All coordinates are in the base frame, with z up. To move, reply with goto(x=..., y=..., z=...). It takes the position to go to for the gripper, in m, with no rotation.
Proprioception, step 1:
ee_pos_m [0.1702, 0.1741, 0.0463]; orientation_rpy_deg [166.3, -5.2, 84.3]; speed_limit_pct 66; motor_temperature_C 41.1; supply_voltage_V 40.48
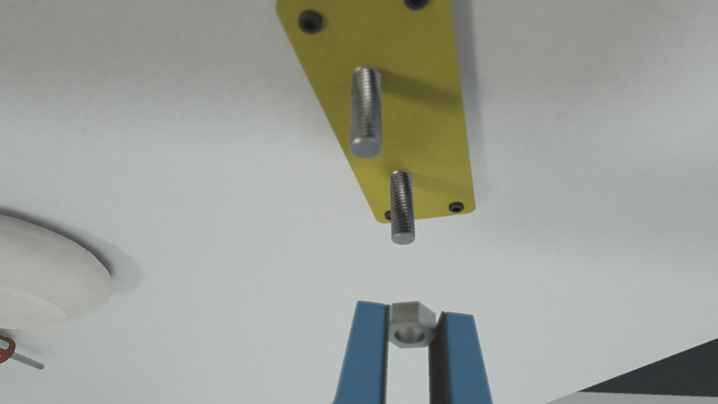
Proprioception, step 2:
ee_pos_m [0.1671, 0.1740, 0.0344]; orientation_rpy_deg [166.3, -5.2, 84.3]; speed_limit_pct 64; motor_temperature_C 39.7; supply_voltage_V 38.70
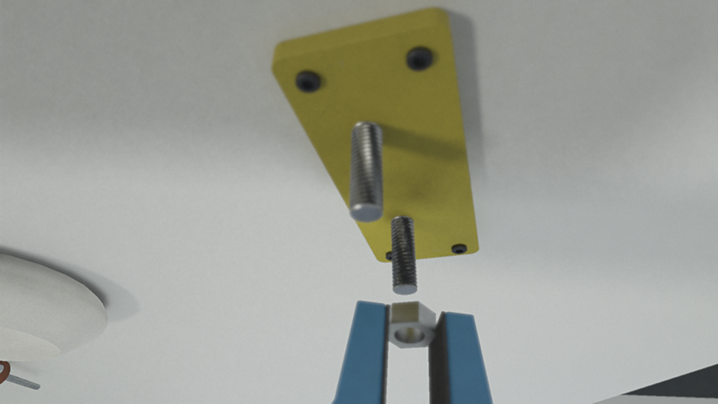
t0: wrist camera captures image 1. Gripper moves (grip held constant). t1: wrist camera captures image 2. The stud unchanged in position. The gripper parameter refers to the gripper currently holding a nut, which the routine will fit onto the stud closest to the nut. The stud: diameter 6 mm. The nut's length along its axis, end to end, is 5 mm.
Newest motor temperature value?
39.7 C

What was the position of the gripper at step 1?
[0.1702, 0.1741, 0.0463]
